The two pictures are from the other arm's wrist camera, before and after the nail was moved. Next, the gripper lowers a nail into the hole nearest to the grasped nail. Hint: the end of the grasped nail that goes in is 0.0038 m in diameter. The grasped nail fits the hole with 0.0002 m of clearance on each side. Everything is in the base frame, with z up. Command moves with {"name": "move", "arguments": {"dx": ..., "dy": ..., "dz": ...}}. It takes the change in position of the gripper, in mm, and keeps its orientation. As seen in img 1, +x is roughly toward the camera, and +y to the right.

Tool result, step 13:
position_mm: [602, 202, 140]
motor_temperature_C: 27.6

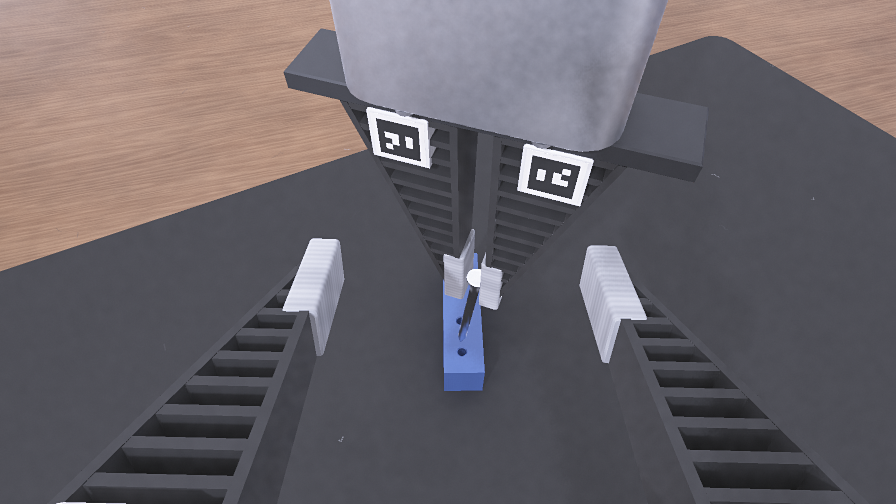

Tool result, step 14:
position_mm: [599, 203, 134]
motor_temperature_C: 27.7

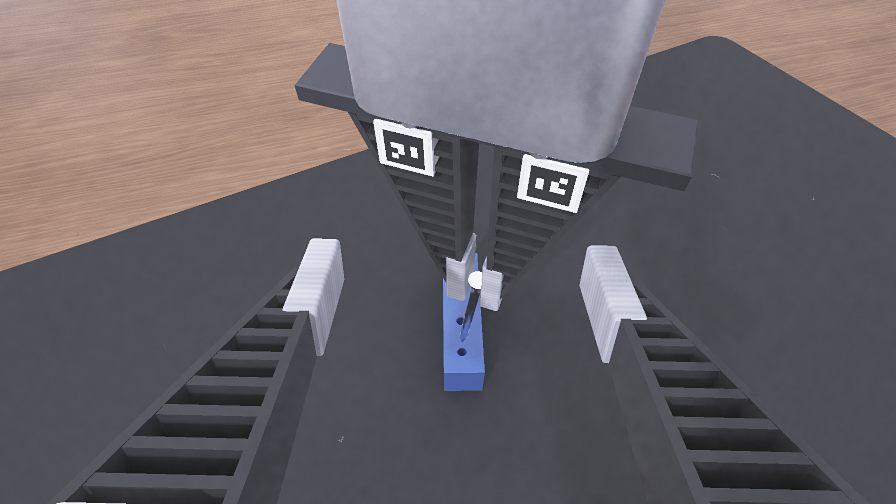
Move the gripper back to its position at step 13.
{"name": "move", "arguments": {"dx": 3, "dy": -1, "dz": 6}}
